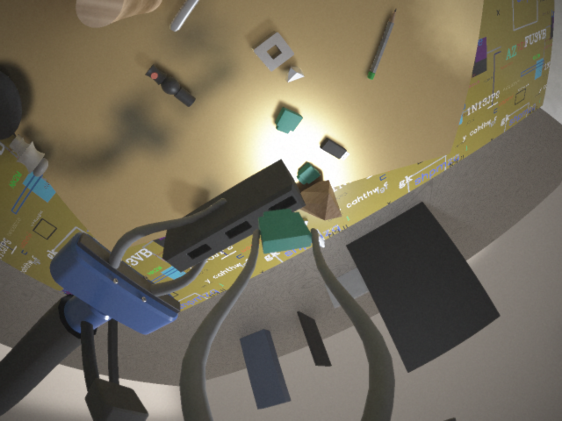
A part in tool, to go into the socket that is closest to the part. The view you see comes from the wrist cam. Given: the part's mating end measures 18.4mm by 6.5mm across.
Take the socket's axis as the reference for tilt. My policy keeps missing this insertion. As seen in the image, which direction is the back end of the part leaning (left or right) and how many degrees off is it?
Right, 2 degrees
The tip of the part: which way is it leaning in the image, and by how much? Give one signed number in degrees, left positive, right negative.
2°
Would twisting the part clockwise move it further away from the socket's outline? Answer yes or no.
Yes
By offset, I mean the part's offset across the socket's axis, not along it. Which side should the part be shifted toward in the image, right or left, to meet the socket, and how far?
Right, 5 mm
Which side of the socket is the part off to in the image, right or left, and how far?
Left, 5 mm
